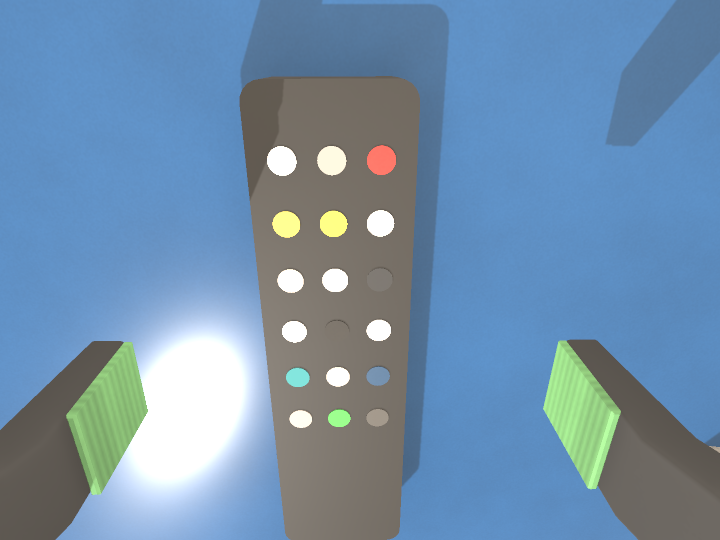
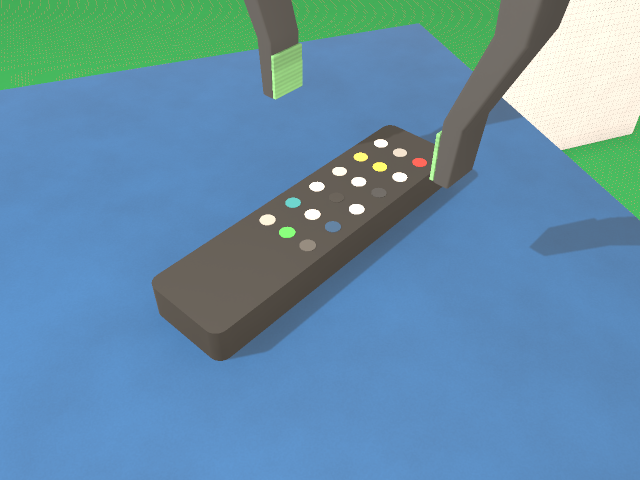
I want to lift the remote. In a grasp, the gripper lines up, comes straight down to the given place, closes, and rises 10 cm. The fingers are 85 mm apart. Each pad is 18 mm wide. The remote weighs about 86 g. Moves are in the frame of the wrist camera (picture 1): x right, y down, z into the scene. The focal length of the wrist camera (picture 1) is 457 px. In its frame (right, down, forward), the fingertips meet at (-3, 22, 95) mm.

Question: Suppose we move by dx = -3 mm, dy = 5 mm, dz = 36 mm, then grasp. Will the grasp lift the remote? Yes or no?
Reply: No

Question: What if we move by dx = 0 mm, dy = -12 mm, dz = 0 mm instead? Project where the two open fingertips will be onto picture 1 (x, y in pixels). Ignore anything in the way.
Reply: (141, 320) and (549, 319)
